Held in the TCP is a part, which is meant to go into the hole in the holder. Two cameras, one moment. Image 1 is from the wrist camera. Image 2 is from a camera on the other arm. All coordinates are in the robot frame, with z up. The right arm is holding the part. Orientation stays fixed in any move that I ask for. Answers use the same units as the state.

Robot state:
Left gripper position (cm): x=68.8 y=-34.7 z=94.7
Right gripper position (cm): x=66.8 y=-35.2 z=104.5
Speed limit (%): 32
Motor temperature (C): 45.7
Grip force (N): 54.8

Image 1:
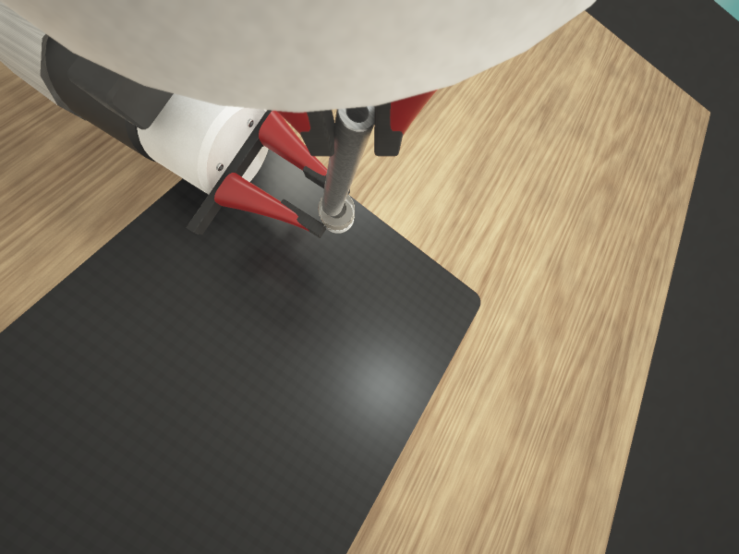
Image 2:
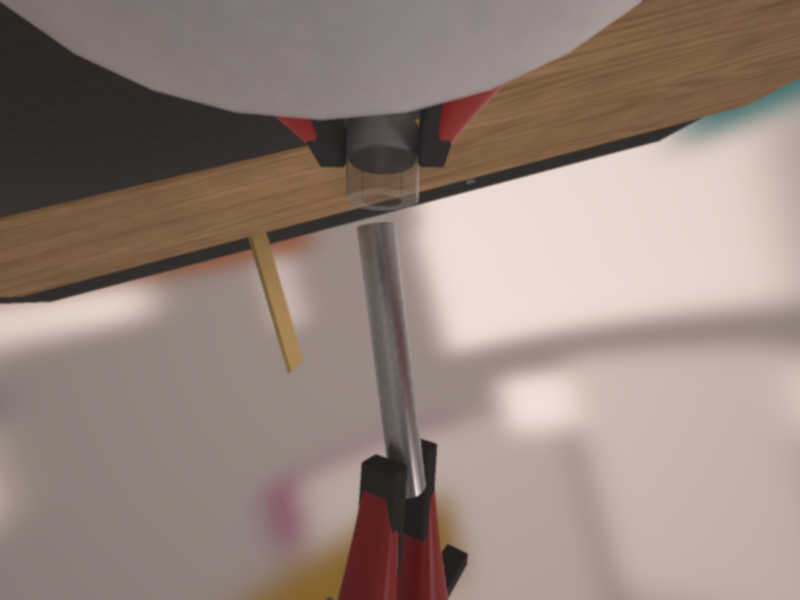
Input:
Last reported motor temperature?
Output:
45.7 C
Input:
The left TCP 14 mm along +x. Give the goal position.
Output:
x=70.2 y=-34.7 z=94.7
